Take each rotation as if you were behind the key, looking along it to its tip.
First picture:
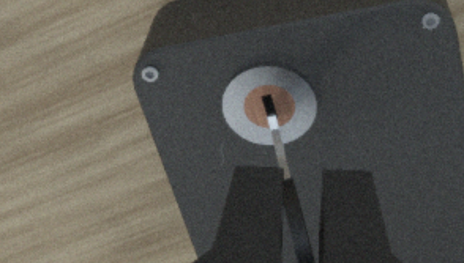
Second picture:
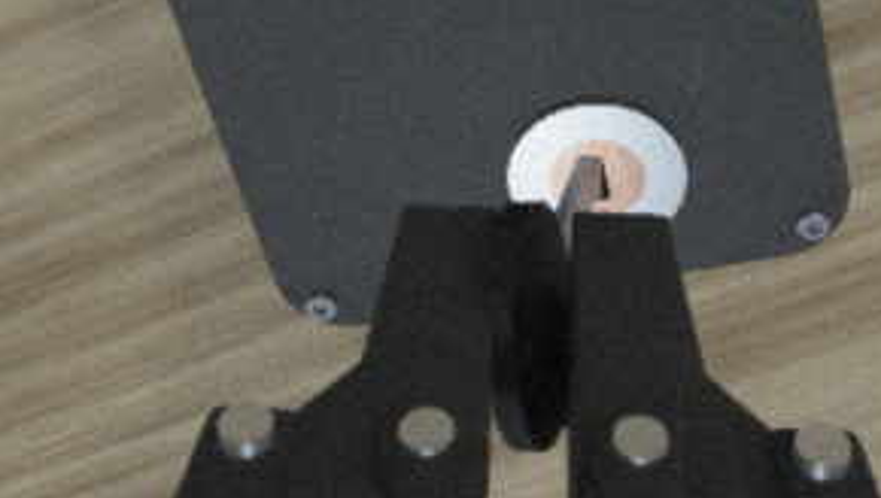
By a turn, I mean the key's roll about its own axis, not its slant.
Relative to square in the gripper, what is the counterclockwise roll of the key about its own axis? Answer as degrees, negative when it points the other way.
11
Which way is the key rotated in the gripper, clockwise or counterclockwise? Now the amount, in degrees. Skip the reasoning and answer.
Counterclockwise, 11°
